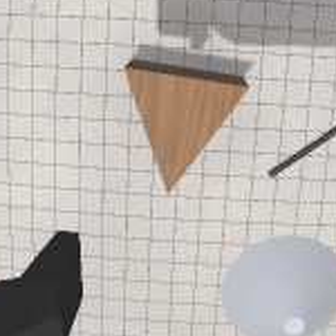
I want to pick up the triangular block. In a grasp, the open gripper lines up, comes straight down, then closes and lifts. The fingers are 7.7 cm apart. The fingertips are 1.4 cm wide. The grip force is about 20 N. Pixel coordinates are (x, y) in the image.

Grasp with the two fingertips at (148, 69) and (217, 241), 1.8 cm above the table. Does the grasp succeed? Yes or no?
No
